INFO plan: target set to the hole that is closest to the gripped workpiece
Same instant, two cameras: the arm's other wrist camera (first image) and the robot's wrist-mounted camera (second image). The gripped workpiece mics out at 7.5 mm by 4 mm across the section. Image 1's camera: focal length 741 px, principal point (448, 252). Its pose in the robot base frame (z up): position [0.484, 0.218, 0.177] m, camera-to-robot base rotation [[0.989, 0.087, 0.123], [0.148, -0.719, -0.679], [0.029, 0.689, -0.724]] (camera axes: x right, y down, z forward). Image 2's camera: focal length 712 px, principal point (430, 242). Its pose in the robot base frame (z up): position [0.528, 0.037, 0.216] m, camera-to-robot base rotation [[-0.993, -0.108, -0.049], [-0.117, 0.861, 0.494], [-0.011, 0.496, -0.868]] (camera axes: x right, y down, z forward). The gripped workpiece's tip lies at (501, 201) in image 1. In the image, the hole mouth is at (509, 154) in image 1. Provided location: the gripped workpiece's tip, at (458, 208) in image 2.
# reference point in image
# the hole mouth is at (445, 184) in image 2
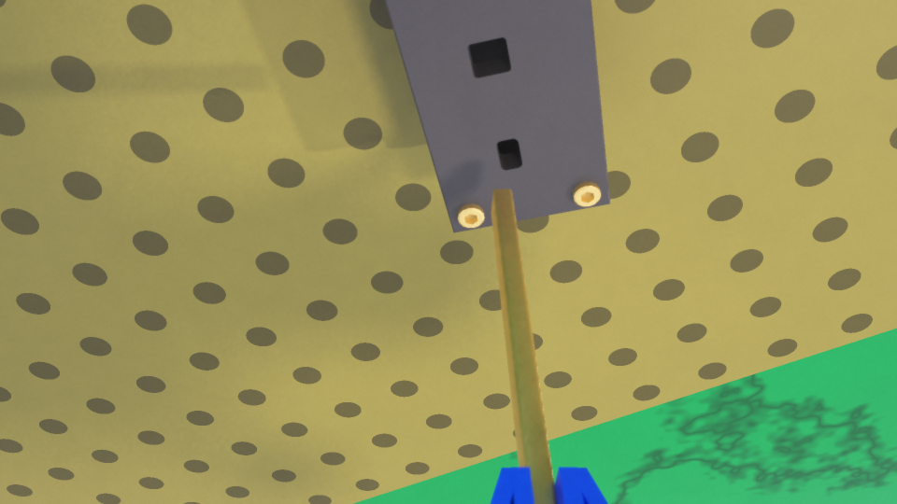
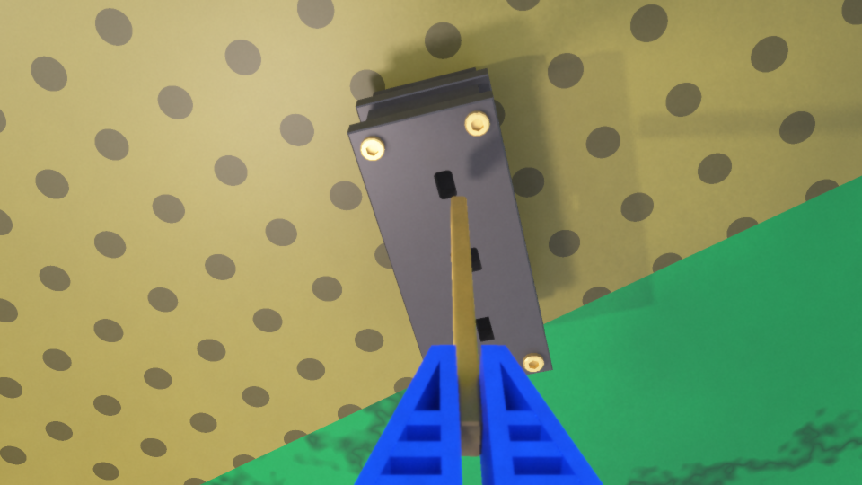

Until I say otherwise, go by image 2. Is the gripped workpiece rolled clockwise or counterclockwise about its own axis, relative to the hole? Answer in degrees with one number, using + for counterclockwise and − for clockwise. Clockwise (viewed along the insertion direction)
-14
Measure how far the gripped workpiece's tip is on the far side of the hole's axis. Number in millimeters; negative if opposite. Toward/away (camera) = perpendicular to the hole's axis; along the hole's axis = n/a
-0.6
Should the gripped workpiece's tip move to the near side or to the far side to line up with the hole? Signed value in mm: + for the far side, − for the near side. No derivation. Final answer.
+0.6
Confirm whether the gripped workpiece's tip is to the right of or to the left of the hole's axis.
Right
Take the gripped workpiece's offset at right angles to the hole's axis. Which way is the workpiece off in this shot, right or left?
It's off to the right.
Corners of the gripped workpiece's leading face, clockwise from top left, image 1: (495, 189), (510, 189), (507, 212), (492, 212)
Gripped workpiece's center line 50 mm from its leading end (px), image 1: (525, 393)
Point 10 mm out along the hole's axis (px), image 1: (513, 181)
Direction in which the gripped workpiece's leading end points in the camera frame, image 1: [-0.03, -0.69, 0.72]
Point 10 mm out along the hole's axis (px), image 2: (445, 201)
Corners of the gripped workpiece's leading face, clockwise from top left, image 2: (452, 197), (465, 197), (464, 220), (451, 220)
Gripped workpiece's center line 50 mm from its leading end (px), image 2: (464, 326)
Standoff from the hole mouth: 15.9 mm
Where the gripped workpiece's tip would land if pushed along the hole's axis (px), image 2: (457, 182)
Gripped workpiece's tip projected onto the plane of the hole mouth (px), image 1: (495, 157)
